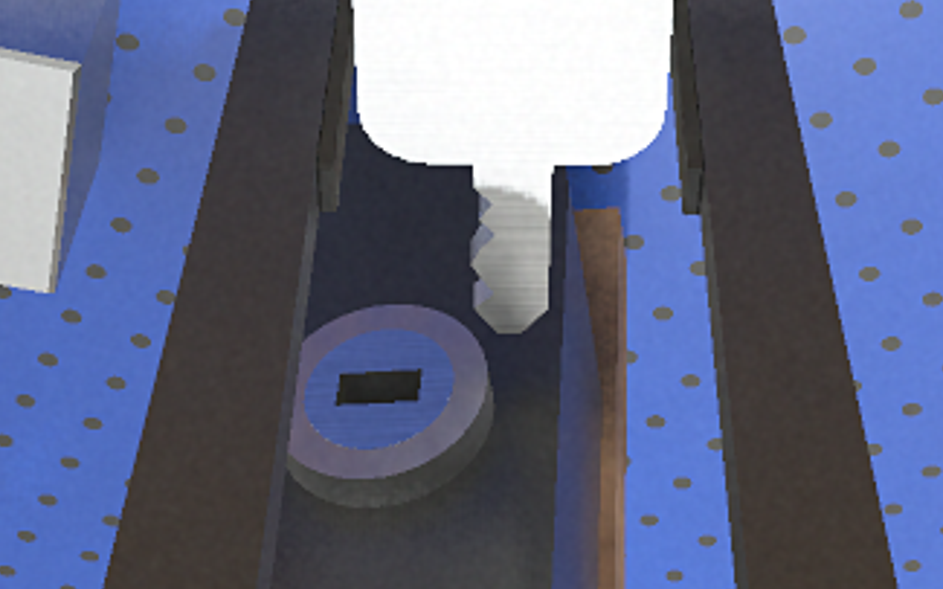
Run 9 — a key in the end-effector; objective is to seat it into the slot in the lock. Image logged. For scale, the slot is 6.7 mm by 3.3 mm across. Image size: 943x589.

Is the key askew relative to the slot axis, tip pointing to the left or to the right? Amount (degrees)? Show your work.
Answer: Tip at (509, 321)
30 mm back along its center line: (513, 39)
If it were straight, that would be at (454, 37)
The difference has a component of 56.5 px to the right
At about 13.87 px/mm, that's 56.5 / 13.87 = 4.1 mm
Its tail end leans asin(4.1 / 30) = 8° that way, so its tip points to the left
=> 8° left

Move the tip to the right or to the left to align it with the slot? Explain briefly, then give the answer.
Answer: Tip at (509, 321), slot at (379, 387)
Gap along the axis ≈ 1.4 mm
Pushed straight in, it lands at (511, 332)
Its miss has a component of 141.4 px to the right
Scale that way ≈ 12.46 px/mm
Offset = 141.4 / 12.46 = 11.3 mm
=> left

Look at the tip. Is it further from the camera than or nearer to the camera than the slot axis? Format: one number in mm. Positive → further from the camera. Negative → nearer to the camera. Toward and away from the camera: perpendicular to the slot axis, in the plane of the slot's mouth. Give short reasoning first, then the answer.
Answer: Tip at (509, 321), slot at (379, 387)
Gap along the axis ≈ 1.4 mm
Pushed straight in, it lands at (511, 332)
Its miss has a component of 20.1 px further from the camera
Scale that way ≈ 9.4 px/mm
Offset = 20.1 / 9.4 = 2.1 mm
=> +2.1

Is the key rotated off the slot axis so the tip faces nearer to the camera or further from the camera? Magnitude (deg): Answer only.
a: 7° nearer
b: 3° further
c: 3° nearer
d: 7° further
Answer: b

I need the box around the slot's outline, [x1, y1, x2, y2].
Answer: [334, 369, 422, 406]

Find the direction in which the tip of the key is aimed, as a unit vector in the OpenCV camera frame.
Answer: [-0.03, 0.81, 0.58]

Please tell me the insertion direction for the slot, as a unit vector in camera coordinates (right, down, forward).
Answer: [0.11, 0.81, 0.57]
